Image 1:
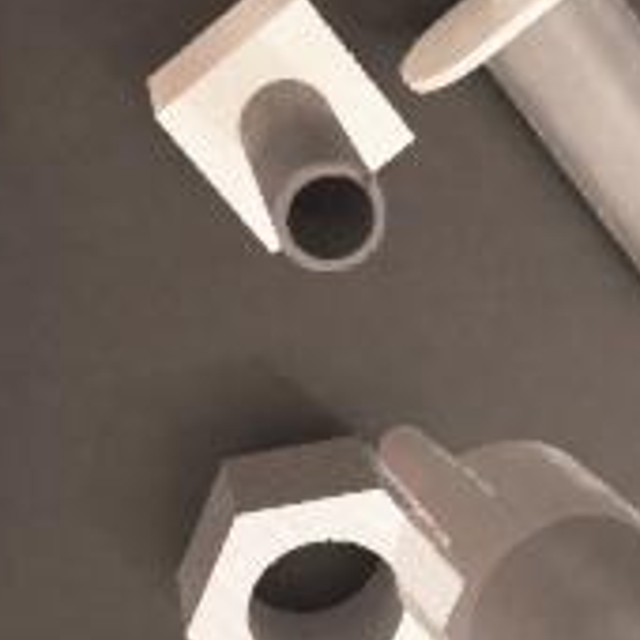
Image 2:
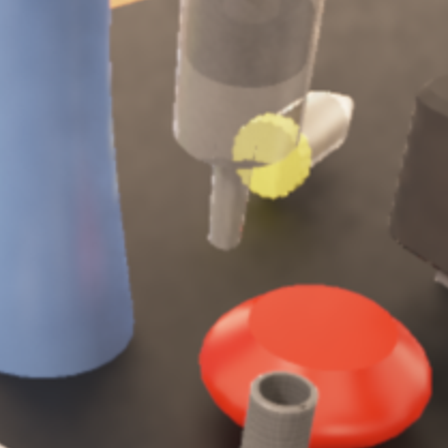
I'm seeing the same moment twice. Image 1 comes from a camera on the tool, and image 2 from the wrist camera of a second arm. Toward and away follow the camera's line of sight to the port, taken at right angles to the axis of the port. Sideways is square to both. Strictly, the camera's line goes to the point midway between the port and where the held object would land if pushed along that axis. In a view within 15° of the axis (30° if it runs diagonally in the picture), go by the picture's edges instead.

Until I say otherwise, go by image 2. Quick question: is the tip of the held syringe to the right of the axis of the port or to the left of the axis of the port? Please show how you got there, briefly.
Tip at x=224, y=238, port at x=284, y=389
Gap along the axis ≈ 26.7 mm
Pushed straight in, it lands at x=208, y=381
Its miss has a component of 76.8 px to the left
Scale that way ≈ 6.15 px/mm
Offset = 76.8 / 6.15 = 12.5 mm
So: left

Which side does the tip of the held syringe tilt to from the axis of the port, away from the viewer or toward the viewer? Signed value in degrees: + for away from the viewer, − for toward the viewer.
12
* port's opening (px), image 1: x=331, y=218
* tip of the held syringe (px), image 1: x=402, y=450
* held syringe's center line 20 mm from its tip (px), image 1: x=502, y=548
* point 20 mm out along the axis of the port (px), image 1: x=365, y=288
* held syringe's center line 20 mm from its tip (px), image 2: x=237, y=125
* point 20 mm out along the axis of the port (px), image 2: x=302, y=285
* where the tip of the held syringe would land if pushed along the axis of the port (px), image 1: x=352, y=336
